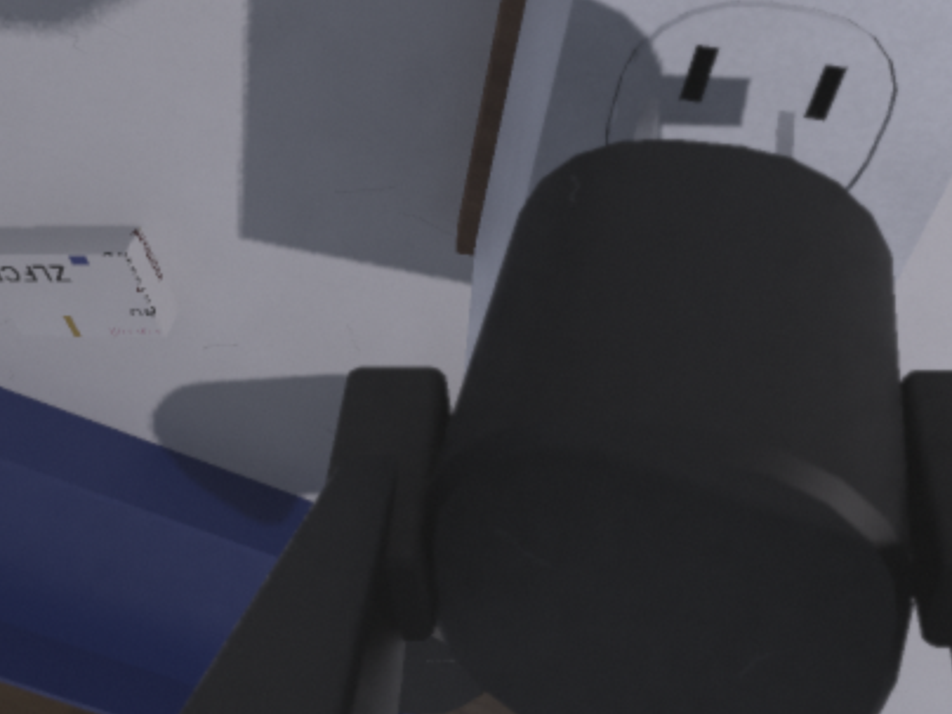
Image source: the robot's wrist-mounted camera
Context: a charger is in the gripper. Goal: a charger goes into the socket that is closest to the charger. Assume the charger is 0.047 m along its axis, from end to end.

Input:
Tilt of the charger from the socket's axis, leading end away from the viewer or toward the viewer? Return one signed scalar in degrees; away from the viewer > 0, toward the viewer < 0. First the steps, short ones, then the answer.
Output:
Leading end at [714, 171]
30 mm back along its center line: [682, 417]
If it were straight, that would be at [748, 447]
The difference has a component of 29.0 px toward the viewer
At about 7.61 px/mm, that's 29.0 / 7.61 = 3.8 mm
Its back end leans asin(3.8 / 30) = 7° that way, so its leading end points away from the viewer
So: 7

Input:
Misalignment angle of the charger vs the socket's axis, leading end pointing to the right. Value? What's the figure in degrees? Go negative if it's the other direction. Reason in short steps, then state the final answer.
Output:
Leading end at [714, 171]
30 mm back along its center line: [682, 417]
If it were straight, that would be at [748, 447]
The difference has a component of 59.8 px to the left
At about 12.97 px/mm, that's 59.8 / 12.97 = 4.6 mm
Its back end leans asin(4.6 / 30) = 9° that way, so its leading end points to the right
So: 9

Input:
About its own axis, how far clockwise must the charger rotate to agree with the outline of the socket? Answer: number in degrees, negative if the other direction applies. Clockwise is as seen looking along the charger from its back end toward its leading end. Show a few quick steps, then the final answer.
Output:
Across its leading end, its midline runs from [642, 164] to [788, 179]
Matched to the socket, that would run from [644, 152] to [785, 190]
So it's rolled about 12° anticlockwise
So: 12

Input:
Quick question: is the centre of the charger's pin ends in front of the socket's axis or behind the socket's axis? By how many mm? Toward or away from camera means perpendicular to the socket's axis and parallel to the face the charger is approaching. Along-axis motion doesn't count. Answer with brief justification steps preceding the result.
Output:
Leading end at [714, 171], socket at [748, 122]
Gap along the axis ≈ 4.4 mm
Pushed straight in, it lands at [710, 140]
Its miss has a component of 13.0 px away from the viewer
Scale that way ≈ 7.31 px/mm
Offset = 13.0 / 7.31 = 1.8 mm
So: Behind, 1.8 mm

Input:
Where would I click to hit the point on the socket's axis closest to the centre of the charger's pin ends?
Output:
[753, 153]
